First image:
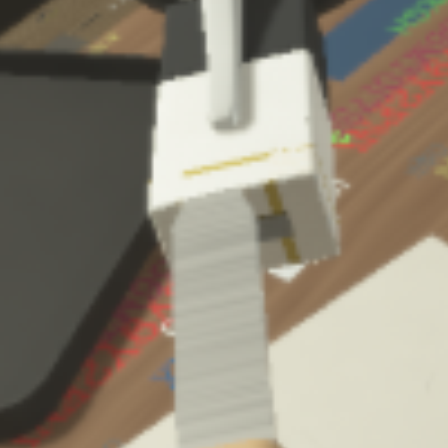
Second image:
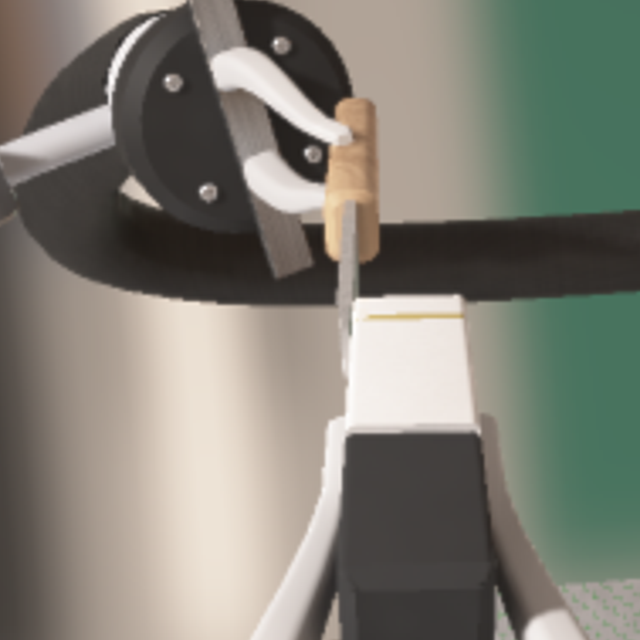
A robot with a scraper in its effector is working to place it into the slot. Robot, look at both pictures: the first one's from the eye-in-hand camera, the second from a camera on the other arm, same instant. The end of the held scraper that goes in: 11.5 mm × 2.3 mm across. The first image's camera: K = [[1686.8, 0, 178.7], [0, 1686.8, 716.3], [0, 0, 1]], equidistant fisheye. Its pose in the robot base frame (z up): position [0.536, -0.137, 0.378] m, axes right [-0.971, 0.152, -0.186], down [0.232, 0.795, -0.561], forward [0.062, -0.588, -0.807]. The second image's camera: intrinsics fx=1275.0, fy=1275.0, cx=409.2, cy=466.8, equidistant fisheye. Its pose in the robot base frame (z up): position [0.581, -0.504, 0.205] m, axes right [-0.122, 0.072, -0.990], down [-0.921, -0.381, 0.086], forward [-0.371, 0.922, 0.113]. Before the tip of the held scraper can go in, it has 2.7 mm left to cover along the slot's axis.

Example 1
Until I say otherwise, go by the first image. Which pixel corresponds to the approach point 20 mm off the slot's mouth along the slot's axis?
(244, 317)
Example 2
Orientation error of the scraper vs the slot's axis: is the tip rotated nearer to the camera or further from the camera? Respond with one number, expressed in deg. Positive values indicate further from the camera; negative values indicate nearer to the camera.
2
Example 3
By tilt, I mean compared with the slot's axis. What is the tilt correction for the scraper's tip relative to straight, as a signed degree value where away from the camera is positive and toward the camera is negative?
-2°
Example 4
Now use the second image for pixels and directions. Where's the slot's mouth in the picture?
(411, 374)
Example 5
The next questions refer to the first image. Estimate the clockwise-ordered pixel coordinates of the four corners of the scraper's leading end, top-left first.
(184, 198), (237, 186), (239, 192), (187, 205)
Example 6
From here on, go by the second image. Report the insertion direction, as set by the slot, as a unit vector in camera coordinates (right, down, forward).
[0.01, 0.53, -0.85]
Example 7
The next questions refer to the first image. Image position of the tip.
(212, 195)
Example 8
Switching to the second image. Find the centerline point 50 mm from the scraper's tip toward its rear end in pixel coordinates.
(351, 243)
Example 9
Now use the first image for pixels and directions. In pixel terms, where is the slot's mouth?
(244, 232)
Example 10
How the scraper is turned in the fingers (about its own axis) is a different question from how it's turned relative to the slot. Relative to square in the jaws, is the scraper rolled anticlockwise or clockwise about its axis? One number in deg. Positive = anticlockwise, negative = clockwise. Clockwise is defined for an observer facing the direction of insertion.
12
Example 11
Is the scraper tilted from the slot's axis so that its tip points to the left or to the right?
Left
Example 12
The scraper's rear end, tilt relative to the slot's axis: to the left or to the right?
Right
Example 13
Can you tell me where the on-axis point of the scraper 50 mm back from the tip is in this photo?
(225, 422)
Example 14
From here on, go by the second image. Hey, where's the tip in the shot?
(346, 353)
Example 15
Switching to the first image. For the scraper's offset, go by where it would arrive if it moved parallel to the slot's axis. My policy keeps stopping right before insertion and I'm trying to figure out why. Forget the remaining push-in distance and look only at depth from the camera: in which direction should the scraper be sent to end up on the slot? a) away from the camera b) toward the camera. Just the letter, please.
a
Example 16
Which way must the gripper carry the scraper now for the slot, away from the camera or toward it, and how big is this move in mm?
Away from the camera, 8.3 mm.
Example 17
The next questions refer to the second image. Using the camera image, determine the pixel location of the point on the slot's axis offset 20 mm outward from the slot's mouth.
(409, 314)
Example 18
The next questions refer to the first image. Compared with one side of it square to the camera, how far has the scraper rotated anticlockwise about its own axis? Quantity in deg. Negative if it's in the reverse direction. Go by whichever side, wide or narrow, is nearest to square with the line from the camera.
12
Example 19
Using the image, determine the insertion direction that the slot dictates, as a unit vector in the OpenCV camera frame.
[0.03, -0.79, 0.62]
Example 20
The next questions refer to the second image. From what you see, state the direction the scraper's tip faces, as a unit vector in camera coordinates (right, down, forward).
[0.03, 0.48, -0.88]
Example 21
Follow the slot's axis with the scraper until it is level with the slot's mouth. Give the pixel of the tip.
(345, 362)
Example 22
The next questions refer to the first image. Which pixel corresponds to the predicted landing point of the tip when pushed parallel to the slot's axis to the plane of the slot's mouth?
(212, 185)
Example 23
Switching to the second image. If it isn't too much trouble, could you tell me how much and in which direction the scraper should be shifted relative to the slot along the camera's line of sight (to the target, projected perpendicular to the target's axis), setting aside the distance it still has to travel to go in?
1.6 mm away from the camera
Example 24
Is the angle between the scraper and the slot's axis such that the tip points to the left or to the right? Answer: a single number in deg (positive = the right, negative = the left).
1
